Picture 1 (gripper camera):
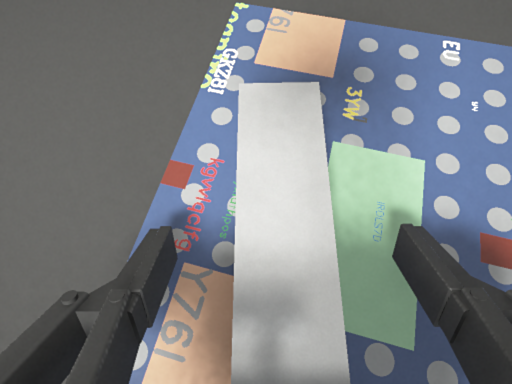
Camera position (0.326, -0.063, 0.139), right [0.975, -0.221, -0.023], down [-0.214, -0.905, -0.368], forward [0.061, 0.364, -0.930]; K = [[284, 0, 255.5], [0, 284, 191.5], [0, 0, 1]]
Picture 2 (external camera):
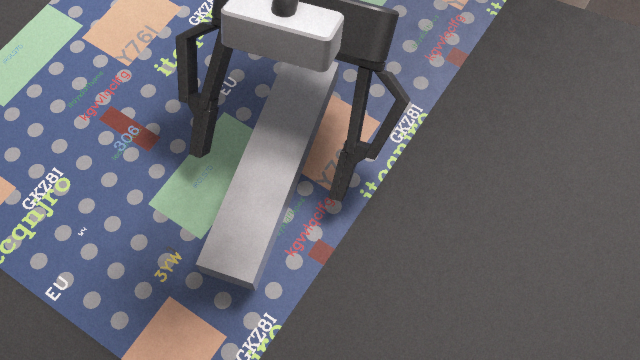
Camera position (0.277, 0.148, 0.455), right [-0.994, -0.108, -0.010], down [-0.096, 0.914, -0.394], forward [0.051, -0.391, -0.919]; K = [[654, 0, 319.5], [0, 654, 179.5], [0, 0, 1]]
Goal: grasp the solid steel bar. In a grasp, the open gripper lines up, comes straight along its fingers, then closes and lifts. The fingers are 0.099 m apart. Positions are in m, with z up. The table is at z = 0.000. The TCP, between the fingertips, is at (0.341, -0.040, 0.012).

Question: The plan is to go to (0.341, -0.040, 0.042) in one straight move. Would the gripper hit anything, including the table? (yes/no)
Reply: no
